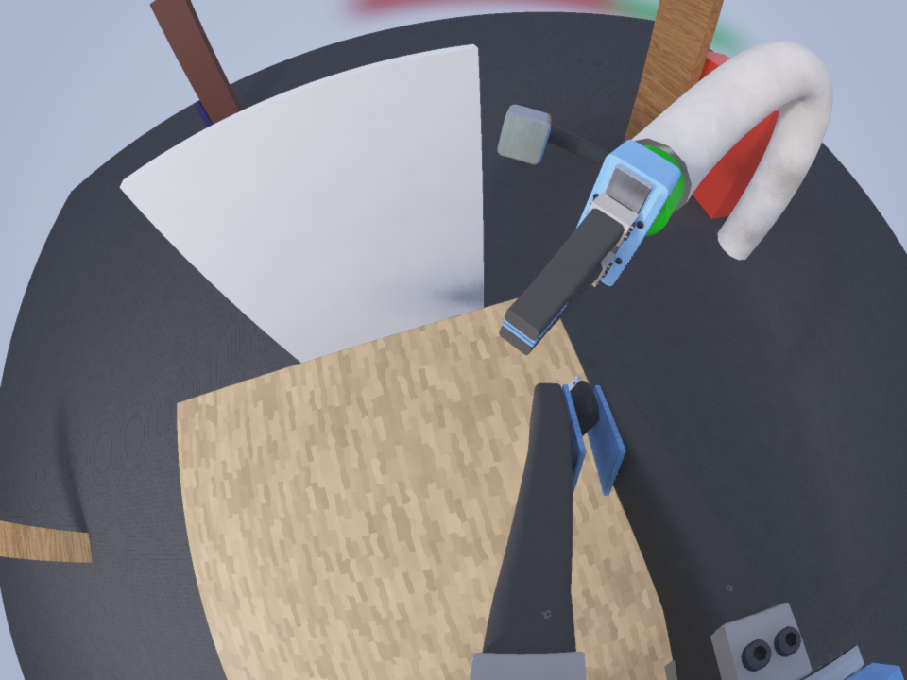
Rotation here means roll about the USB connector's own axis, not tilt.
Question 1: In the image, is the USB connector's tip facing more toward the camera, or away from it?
Away

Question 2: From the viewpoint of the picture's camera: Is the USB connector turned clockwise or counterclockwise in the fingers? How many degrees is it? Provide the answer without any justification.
Clockwise, 31.4°

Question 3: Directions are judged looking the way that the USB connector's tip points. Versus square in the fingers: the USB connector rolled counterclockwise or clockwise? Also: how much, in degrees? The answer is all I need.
Clockwise, 31.4°
